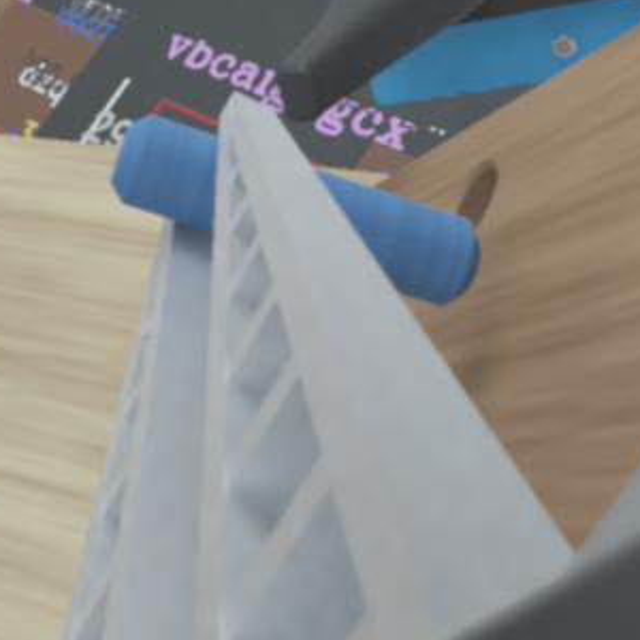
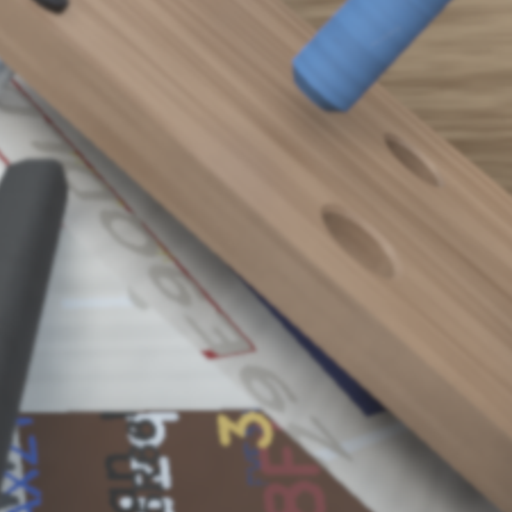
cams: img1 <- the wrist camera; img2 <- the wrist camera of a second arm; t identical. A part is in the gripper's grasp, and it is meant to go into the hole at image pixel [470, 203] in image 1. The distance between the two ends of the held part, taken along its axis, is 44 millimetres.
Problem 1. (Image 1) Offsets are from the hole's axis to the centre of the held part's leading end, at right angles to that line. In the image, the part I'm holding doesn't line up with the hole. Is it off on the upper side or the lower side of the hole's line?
lower

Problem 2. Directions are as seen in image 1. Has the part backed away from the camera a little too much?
No

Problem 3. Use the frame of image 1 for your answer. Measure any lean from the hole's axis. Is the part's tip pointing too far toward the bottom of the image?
No
